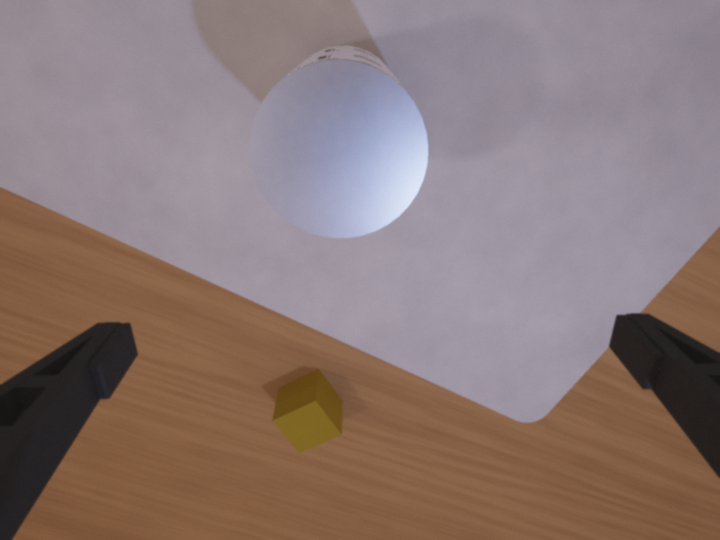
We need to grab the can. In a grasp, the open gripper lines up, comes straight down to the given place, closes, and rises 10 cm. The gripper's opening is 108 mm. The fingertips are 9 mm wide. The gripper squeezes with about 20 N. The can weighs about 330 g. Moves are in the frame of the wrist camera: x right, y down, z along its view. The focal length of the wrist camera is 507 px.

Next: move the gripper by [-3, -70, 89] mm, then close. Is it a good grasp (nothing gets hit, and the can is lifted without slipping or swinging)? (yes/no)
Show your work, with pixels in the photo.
Open fingertips: [226, 133] and [494, 130]
Their height above the table: 101 mm
Way in: clear.
The fingers overlap it by 21 mm from their tips.
Width at the pads: 66 mm
Once gripped, the pads press on it head-on.
Weight: about 330 g
Center of mass: [342, 125], 5 mm horizontally from the middle of where it's gripped
The pads can hold that.
Answer: yes
